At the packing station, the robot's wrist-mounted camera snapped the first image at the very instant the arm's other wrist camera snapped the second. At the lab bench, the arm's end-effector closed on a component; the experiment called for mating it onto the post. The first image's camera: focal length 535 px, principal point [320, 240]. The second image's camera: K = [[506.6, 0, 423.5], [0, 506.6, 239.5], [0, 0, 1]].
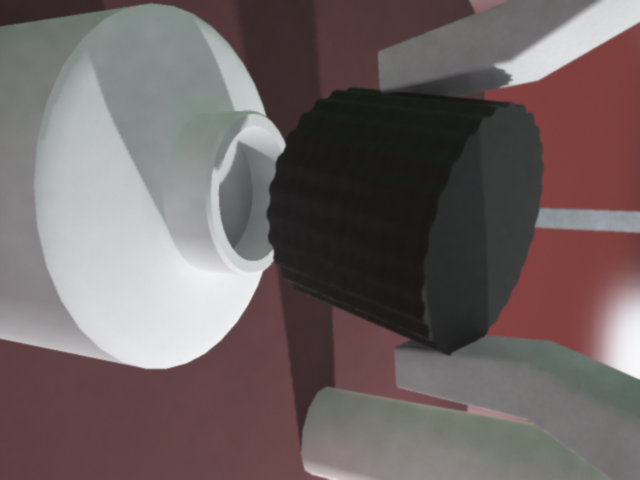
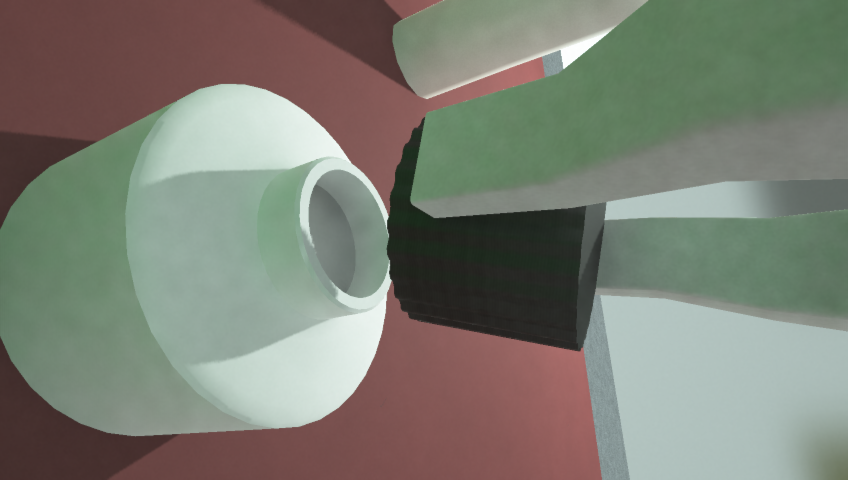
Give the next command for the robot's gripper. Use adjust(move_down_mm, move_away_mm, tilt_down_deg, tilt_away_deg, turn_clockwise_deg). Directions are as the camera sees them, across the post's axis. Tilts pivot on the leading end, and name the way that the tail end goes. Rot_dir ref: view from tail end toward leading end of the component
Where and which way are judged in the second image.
adjust(-1.5, 1.0, -19, -2, 0)
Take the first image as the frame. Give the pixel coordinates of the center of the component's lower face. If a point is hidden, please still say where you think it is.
[343, 196]
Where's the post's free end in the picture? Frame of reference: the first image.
[257, 194]
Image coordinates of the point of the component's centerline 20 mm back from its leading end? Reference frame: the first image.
[432, 219]
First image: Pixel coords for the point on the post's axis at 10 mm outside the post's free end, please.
[299, 195]
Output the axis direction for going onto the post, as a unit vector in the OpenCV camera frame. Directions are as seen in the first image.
[-0.91, -0.06, 0.41]
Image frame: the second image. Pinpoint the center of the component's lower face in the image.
[434, 218]
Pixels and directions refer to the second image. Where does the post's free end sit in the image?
[353, 232]
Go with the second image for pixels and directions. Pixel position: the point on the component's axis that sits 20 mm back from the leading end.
[534, 228]
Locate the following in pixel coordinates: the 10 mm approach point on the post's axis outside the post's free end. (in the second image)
[391, 222]
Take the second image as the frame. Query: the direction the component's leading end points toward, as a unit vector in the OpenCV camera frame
[-0.91, -0.11, 0.39]
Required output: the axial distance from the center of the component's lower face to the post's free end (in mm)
20.7
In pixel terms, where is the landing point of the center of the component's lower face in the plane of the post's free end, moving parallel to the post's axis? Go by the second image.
[352, 239]
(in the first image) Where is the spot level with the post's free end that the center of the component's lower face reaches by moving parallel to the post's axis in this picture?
[253, 193]
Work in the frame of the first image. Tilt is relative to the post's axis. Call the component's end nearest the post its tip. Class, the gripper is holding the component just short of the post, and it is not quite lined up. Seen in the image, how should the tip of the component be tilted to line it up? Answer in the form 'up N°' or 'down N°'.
down 10.1°
